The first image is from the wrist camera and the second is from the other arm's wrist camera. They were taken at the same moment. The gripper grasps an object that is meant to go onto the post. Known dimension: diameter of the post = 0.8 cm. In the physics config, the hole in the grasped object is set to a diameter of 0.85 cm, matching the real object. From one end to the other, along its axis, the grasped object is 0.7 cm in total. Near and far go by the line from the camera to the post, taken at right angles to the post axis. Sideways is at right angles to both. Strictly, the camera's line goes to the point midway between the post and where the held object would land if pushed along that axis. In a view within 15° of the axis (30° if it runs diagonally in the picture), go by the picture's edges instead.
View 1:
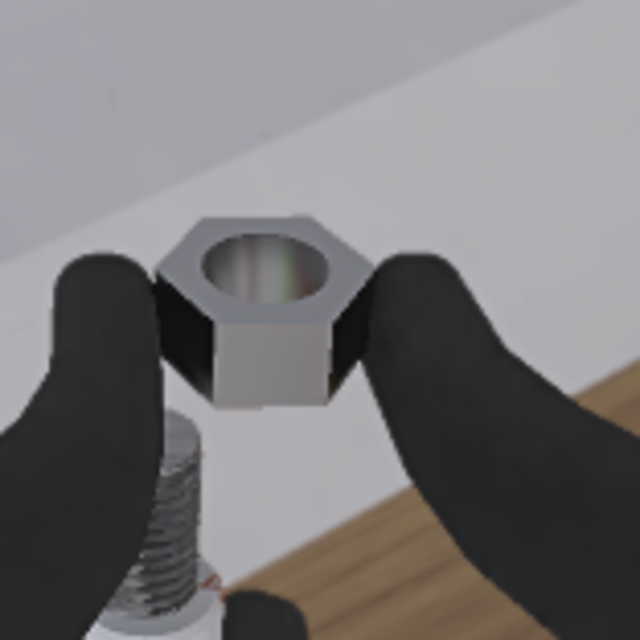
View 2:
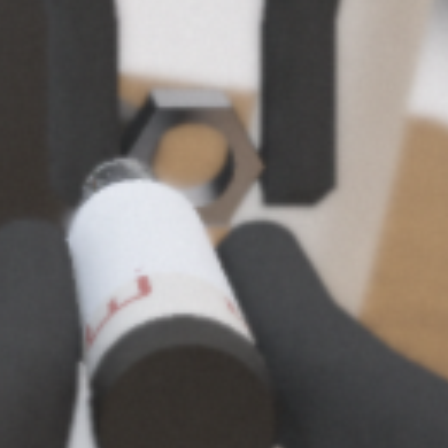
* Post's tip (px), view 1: (147, 436)
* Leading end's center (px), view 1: (260, 351)
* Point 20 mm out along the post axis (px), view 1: (152, 191)
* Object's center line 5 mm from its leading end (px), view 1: (264, 290)
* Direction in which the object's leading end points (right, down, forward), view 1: [-0.01, 0.87, 0.49]
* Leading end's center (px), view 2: (192, 166)
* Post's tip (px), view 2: (122, 197)
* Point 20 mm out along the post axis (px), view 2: (107, 143)
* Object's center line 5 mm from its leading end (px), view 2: (186, 153)
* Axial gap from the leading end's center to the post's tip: 8 mm
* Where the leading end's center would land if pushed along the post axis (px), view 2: (202, 189)
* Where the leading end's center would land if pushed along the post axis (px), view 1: (255, 443)
